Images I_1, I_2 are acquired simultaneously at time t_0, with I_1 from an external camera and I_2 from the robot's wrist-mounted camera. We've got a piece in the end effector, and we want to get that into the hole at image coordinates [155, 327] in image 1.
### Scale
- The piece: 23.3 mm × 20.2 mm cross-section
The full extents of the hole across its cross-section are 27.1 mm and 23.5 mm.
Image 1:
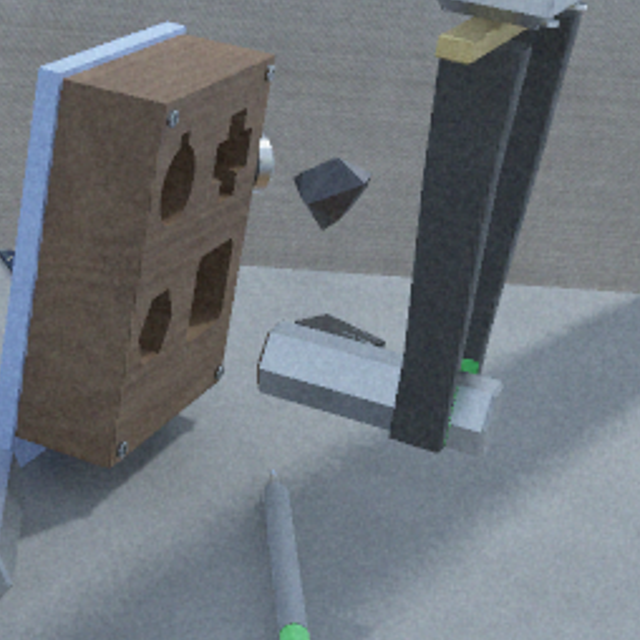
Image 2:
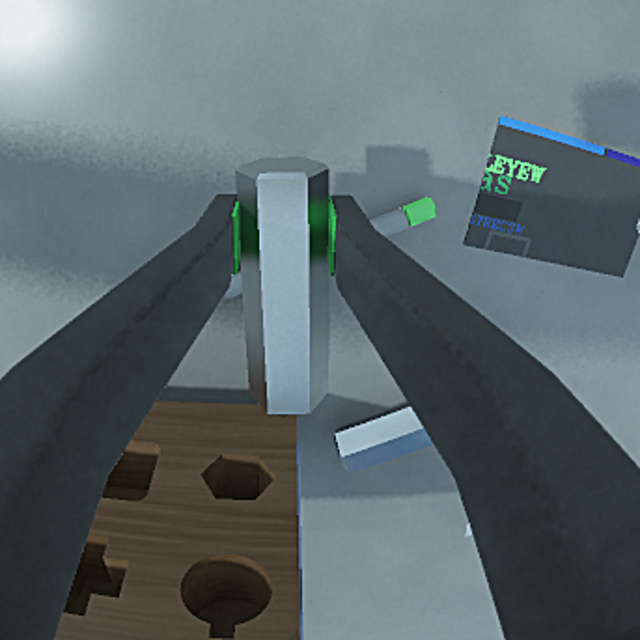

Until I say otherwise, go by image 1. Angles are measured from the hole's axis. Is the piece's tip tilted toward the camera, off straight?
Yes.
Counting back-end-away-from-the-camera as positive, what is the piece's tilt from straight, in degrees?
2 degrees
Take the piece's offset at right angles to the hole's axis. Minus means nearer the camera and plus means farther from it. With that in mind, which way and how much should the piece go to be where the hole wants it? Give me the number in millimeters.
+19.7 mm
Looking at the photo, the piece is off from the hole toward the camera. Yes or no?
Yes
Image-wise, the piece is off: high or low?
High
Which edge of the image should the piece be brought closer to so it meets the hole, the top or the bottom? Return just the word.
bottom
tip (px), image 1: [267, 355]
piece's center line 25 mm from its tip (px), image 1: [346, 377]
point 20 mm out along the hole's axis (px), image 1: [212, 344]
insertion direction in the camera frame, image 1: [-0.86, -0.25, 0.44]
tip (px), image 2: [288, 396]
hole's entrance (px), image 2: [237, 476]
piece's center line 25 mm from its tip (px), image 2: [286, 323]
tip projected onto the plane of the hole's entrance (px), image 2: [287, 495]
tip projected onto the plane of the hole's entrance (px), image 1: [137, 315]
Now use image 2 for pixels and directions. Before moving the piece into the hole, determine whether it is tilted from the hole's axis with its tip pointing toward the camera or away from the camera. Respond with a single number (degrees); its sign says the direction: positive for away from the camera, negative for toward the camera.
0
